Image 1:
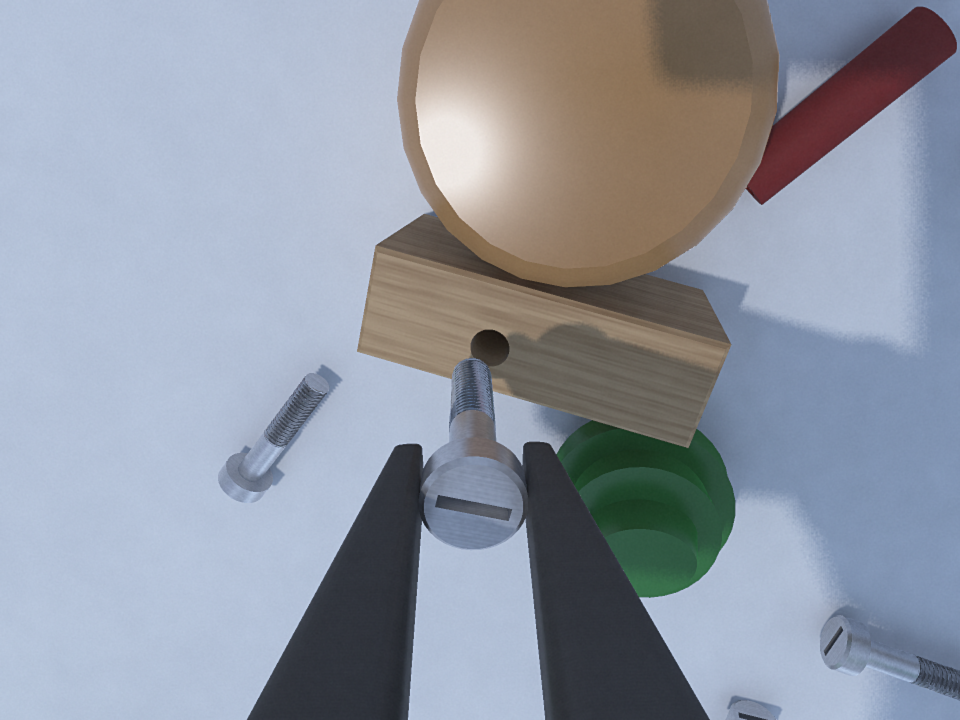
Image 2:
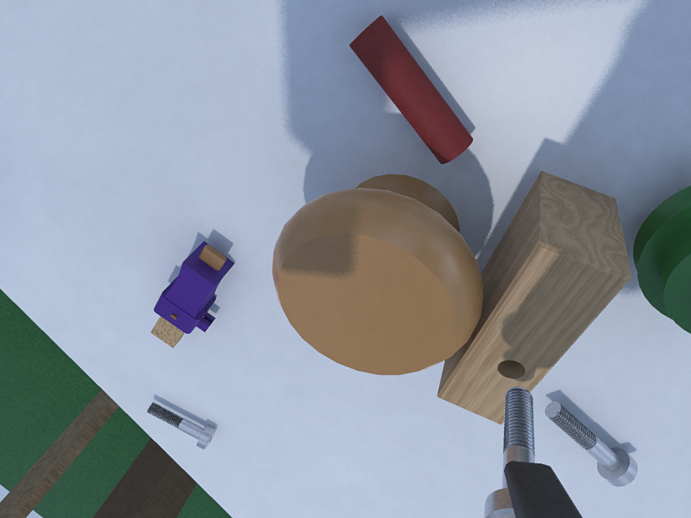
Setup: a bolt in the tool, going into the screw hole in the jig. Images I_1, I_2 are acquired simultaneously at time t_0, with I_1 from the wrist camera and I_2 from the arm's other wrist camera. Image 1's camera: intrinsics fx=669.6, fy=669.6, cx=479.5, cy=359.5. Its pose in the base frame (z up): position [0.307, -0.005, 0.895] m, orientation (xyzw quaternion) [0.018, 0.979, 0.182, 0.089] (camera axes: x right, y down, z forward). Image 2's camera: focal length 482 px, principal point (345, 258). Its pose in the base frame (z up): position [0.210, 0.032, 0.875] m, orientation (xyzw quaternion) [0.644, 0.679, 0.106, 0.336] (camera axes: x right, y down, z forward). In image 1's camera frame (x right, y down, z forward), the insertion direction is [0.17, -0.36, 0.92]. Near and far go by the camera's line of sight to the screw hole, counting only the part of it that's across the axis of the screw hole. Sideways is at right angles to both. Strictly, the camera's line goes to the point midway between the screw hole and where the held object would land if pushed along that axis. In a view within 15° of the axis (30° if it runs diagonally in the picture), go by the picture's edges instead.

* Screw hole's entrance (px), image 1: (489, 348)
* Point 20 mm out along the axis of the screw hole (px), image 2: (506, 422)

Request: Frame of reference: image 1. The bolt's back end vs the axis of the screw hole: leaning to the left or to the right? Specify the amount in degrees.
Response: Right, 10°

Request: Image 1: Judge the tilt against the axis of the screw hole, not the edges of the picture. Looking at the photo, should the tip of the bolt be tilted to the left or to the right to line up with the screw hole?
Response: To the right.

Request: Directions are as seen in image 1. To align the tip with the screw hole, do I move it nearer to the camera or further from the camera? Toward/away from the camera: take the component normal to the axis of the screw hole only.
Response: Nearer
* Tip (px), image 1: (471, 375)
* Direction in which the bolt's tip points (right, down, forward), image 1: [-0.02, -0.37, 0.93]

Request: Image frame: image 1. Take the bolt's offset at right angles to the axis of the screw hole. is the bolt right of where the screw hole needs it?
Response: no
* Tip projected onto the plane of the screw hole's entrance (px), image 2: (520, 377)
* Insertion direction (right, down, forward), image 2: [0.32, -0.58, 0.75]
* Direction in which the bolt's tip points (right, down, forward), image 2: [0.31, -0.42, 0.85]
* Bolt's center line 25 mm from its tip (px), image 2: (518, 460)
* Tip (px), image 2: (519, 396)
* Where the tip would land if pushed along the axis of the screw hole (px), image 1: (478, 361)
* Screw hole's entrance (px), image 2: (511, 369)

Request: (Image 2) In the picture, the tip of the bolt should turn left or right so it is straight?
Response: right

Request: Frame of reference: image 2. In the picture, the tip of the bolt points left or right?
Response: left

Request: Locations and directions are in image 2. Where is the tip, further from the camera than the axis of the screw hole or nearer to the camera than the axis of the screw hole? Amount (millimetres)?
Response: Further, 3.0 mm

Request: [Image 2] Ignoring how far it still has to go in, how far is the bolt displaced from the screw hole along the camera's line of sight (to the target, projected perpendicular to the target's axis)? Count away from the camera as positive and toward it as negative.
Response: +3.0 mm
